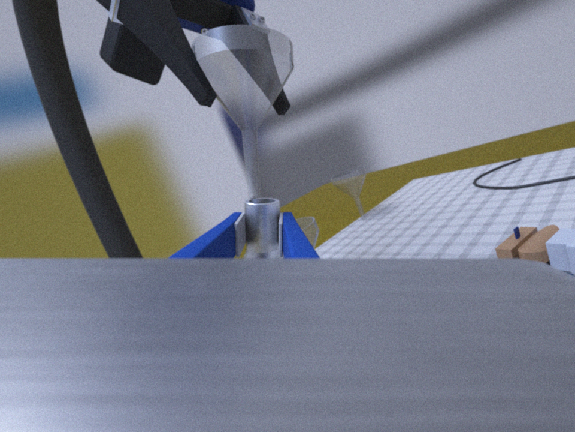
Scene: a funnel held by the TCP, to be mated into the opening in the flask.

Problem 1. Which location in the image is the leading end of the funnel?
(254, 198)
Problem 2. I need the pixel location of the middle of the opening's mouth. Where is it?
(262, 200)
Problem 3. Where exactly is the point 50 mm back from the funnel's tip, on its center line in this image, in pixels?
(247, 106)
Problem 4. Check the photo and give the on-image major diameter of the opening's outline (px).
27 px
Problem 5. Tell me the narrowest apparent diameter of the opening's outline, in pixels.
5 px
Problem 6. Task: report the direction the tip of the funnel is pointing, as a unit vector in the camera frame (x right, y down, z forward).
[0.06, 0.99, 0.14]
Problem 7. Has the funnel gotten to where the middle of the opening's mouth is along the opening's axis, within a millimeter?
Yes
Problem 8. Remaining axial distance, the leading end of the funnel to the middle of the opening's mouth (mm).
0.8 mm
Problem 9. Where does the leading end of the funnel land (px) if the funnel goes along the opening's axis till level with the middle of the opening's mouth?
(254, 199)
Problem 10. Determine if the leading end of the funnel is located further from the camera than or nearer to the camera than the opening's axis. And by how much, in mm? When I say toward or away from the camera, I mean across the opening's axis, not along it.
Hard to tell from this view: probably between 5.0 mm nearer and 8.0 mm further. A closer look or another angle would help.
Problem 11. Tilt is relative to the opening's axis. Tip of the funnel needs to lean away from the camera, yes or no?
Yes
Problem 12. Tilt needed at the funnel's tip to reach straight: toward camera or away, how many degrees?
Away, 6.1°
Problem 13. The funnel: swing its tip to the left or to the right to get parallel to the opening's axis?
Left
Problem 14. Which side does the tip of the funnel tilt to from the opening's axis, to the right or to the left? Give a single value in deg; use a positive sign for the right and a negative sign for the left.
2.6
